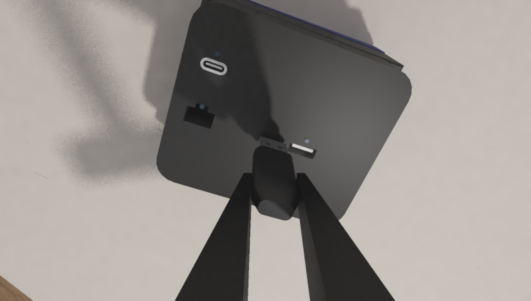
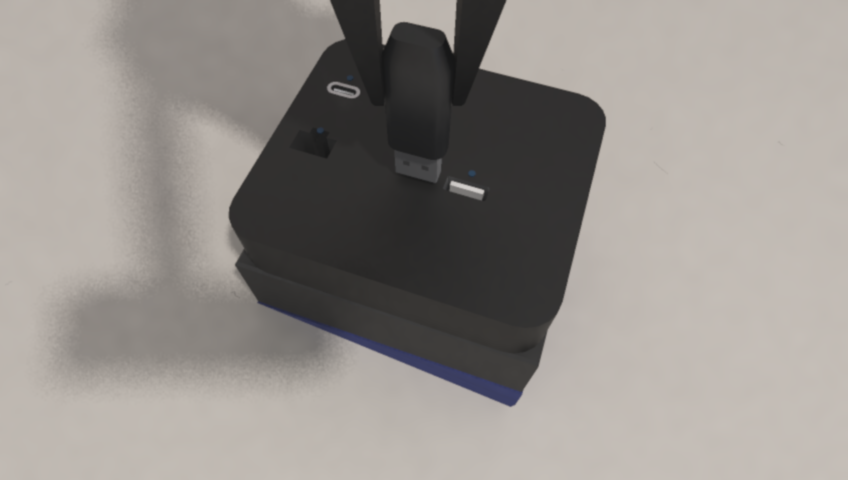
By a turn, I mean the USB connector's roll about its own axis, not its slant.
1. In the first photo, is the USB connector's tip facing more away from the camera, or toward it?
Away
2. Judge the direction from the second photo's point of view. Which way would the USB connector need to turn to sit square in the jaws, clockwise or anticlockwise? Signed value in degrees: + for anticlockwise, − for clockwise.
18.4
